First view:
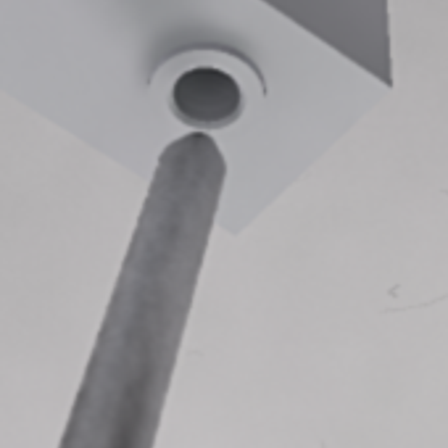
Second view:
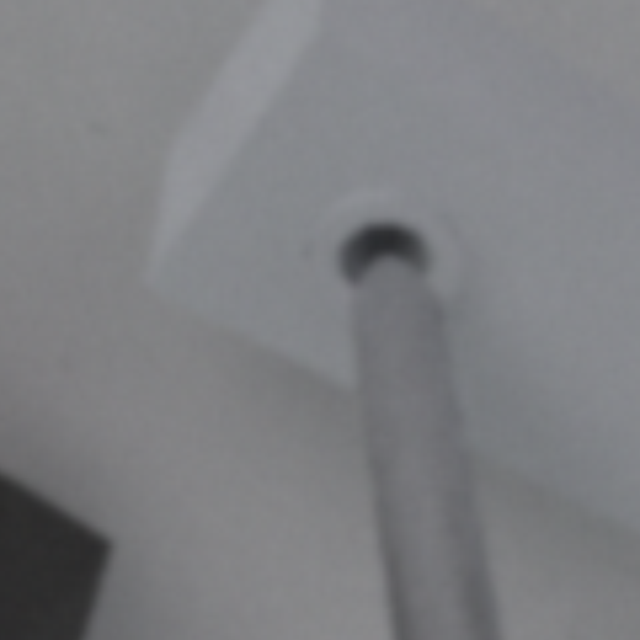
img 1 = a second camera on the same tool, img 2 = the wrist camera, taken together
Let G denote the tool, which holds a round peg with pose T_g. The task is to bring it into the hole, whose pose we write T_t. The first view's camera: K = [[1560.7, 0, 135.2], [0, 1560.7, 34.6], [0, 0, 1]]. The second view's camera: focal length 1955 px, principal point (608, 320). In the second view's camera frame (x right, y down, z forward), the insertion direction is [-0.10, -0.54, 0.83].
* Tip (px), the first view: (198, 147)
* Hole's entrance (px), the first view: (206, 98)
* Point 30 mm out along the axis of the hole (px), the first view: (183, 310)
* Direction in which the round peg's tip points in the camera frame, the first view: [0.19, -0.42, 0.89]
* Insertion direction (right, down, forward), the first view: [0.10, -0.56, 0.83]
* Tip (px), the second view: (388, 275)
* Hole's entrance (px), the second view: (385, 265)
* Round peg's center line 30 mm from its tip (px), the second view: (439, 586)
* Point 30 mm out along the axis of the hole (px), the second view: (388, 514)
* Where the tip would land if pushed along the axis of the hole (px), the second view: (388, 239)
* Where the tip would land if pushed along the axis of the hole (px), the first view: (202, 116)
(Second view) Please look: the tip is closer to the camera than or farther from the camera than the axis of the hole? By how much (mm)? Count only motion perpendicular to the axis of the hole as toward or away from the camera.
Closer, 2.3 mm
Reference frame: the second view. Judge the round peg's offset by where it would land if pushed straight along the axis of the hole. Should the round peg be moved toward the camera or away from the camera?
away from the camera
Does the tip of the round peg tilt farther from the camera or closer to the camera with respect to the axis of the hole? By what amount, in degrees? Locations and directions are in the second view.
Closer, 8°
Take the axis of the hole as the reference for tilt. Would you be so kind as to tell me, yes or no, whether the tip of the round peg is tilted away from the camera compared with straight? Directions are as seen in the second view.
No
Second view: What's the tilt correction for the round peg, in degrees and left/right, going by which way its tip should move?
5° right
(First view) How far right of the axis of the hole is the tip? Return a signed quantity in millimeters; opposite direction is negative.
-0.2
